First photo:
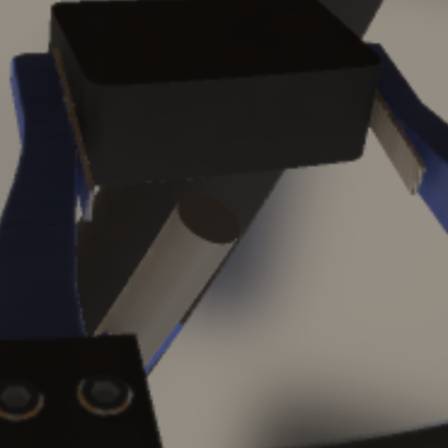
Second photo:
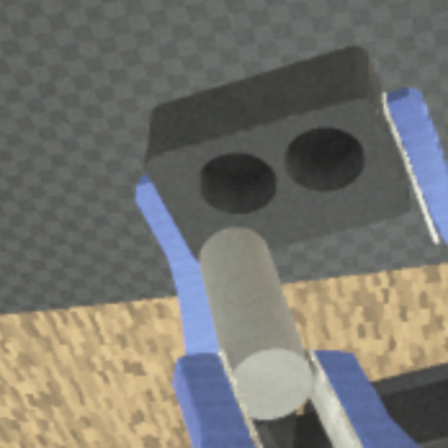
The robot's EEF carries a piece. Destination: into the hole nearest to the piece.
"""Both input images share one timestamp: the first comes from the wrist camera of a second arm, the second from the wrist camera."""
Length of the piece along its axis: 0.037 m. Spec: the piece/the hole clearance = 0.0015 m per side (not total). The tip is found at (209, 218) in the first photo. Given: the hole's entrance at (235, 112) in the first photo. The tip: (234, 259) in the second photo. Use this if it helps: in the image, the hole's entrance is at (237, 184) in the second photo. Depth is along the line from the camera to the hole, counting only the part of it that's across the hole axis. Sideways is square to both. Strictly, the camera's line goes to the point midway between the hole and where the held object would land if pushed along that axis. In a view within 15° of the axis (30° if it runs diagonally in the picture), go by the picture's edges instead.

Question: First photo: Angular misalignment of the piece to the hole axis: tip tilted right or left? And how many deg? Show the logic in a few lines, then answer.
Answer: Tip at (209, 218)
30 mm back along its center line: (136, 326)
If it were straight, that would be at (184, 347)
The difference has a component of 51.6 px left
At about 5.3 px/mm, that's 51.6 / 5.3 = 9.7 mm
Its tail end leans asin(9.7 / 30) = 19° that way, so its tip points right
=> right, 19°
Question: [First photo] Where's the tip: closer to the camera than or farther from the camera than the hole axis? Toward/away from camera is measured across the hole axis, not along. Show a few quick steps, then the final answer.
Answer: The first photo: tip at (209, 218), hole at (235, 112)
The second photo: tip at (234, 259), hole at (237, 184)
Let g be the gap along the axis, d the offset away from the first photo's camera, and s the offset to the right in the first photo
s ≈ -1.6 mm
In the first photo it looks 18.6 mm out along the axis: 0.89 g - 0.46 d = 18.6
In the second photo it looks 0.1 mm across the axis (right is positive): -0.73 d - 0.68 s = 0.1
Solving: g = 21.6 mm, d = 1.4 mm
=> farther
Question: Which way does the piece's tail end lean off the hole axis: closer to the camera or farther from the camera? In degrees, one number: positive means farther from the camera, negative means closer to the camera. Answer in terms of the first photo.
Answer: 4
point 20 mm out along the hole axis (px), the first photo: (219, 215)
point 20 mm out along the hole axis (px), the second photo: (233, 260)
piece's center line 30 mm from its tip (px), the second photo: (263, 357)
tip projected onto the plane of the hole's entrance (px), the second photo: (238, 175)
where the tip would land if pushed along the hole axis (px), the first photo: (226, 107)
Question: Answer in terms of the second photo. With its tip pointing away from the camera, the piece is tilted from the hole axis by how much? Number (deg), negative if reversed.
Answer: 17
